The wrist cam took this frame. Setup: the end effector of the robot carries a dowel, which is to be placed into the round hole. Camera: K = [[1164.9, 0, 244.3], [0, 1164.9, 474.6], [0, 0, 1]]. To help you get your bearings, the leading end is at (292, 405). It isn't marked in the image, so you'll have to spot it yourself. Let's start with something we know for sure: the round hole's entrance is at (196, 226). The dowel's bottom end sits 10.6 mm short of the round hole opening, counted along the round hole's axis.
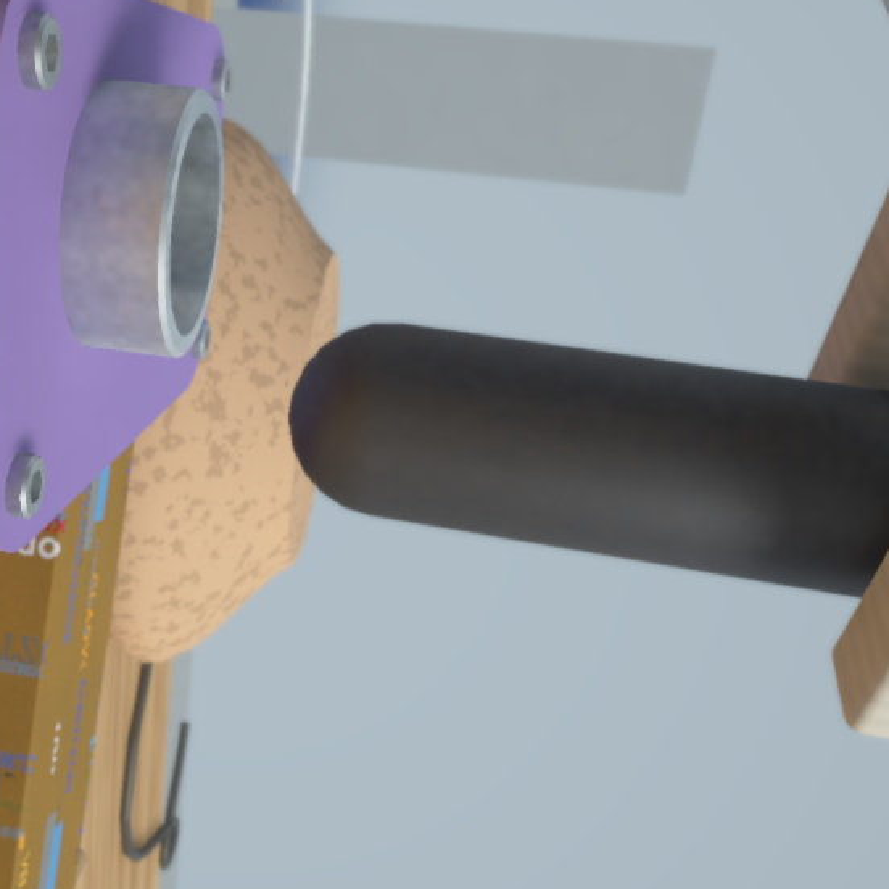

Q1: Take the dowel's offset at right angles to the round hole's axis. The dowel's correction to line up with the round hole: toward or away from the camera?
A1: Away
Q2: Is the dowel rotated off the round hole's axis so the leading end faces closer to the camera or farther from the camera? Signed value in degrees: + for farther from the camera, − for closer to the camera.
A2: 2
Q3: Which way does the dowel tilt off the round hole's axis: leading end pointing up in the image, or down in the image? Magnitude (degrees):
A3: Up, 1°
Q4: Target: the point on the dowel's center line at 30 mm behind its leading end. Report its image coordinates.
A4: (742, 474)
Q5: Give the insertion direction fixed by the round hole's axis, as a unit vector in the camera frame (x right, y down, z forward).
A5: [-0.98, -0.14, 0.14]
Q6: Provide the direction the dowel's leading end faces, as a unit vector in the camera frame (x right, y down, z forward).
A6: [-0.97, -0.16, 0.17]
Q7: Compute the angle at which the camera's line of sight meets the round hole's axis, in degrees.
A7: 78°
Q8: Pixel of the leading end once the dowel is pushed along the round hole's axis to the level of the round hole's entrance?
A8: (145, 386)
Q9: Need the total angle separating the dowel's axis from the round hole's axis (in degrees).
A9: 2°
